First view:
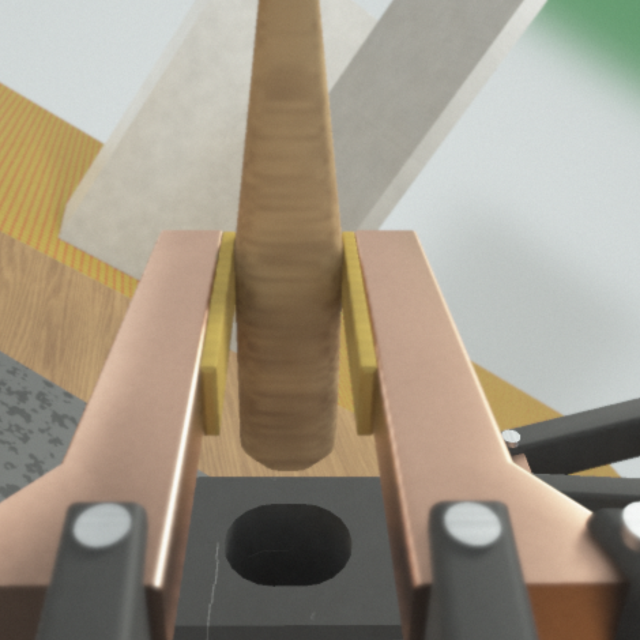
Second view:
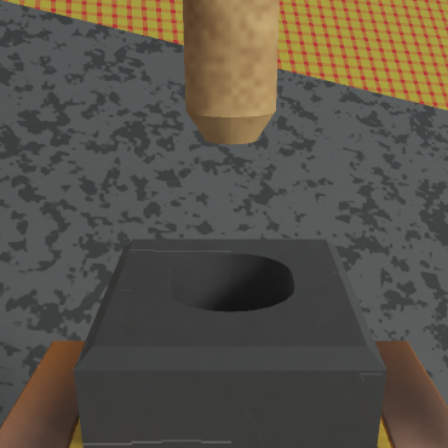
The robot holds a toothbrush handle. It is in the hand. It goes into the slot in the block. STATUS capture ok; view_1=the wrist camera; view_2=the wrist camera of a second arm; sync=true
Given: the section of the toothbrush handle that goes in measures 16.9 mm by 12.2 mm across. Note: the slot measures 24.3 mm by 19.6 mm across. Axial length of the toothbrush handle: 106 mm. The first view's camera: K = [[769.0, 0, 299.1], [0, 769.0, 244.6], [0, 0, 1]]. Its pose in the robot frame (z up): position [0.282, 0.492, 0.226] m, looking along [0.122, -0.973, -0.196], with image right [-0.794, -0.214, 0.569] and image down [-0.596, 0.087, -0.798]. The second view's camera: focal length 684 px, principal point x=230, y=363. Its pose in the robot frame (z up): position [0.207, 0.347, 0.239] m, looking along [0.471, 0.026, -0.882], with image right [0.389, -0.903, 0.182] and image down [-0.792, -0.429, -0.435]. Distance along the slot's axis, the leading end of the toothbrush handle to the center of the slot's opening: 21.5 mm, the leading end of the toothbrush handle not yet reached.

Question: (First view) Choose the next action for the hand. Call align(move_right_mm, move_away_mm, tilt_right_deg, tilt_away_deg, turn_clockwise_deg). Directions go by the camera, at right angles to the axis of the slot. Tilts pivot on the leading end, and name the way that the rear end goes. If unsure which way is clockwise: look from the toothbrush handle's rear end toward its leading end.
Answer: align(0.0, 0.0, 0, 0, 0)
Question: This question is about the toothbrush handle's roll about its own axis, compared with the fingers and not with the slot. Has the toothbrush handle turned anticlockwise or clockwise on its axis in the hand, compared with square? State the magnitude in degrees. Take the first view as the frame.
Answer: 0°
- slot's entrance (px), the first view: x=288, y=542
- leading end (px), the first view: x=288, y=456
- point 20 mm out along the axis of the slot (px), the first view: x=288, y=462
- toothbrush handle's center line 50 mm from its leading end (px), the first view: x=288, y=197
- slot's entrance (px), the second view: x=230, y=279
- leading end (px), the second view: x=230, y=137
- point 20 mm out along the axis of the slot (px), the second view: x=230, y=148
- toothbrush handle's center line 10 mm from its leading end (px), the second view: x=230, y=60
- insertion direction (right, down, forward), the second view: [0.00, 0.88, 0.48]
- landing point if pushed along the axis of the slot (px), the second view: x=230, y=279
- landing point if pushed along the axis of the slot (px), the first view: x=288, y=542
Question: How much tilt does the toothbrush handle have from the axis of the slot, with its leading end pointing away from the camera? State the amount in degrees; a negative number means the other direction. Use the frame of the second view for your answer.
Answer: 0
